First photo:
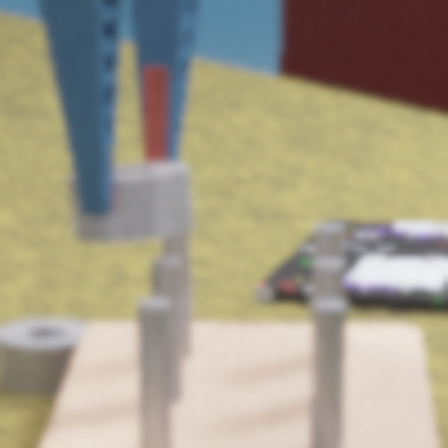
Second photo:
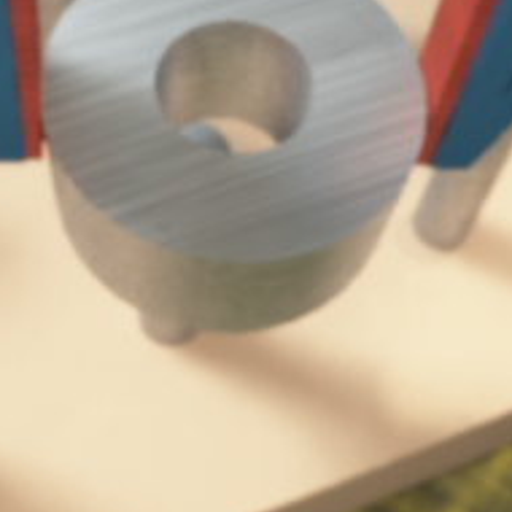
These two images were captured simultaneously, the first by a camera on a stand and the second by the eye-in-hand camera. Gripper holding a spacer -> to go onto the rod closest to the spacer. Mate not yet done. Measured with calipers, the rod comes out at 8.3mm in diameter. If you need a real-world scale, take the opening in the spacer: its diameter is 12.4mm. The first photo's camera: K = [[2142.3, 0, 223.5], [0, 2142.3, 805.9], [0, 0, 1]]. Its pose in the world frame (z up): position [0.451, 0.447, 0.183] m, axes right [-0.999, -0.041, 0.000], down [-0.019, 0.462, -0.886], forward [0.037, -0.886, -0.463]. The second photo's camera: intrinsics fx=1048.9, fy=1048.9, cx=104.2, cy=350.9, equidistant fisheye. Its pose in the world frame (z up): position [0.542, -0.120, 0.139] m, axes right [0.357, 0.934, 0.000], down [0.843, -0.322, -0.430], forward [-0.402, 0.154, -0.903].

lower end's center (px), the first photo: [134, 233]
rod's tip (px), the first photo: [165, 261]
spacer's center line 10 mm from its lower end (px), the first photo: [130, 192]
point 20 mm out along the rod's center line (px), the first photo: [164, 179]
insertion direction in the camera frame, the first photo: [0.00, 0.89, 0.46]
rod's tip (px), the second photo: [189, 151]
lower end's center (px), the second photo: [222, 176]
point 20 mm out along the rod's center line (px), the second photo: [205, 11]
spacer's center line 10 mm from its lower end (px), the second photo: [230, 117]
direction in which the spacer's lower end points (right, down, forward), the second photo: [0.04, 0.33, 0.94]
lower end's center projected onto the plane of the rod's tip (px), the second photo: [216, 216]
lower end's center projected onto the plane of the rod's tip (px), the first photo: [134, 260]
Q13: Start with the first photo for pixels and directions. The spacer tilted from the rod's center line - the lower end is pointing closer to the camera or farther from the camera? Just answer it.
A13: closer
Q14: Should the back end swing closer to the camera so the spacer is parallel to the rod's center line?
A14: yes
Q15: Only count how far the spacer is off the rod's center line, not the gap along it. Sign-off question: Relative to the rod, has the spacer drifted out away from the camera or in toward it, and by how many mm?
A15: Out away from the camera, 1.2 mm
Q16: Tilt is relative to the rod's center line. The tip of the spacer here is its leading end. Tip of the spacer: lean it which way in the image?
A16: Left
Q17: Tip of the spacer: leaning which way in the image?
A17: Right
